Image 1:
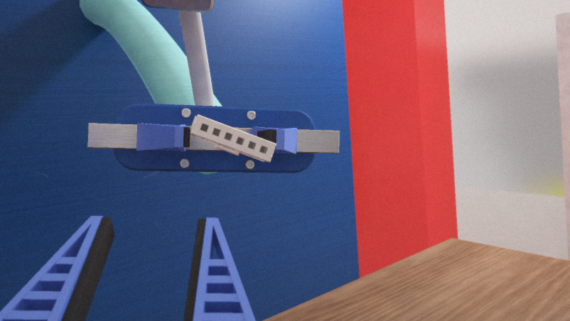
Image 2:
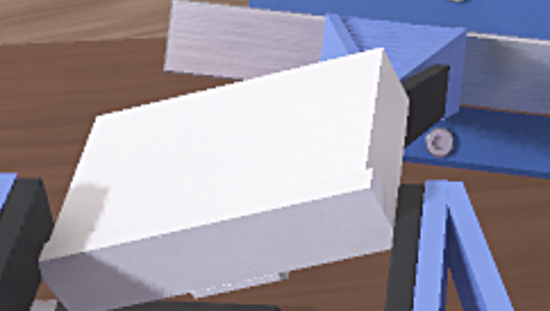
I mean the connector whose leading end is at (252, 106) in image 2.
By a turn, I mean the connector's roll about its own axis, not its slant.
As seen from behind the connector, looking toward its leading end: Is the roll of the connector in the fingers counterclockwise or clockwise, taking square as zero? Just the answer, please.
Counterclockwise
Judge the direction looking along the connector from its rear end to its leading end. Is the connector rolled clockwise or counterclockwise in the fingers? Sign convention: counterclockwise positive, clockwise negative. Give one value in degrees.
19
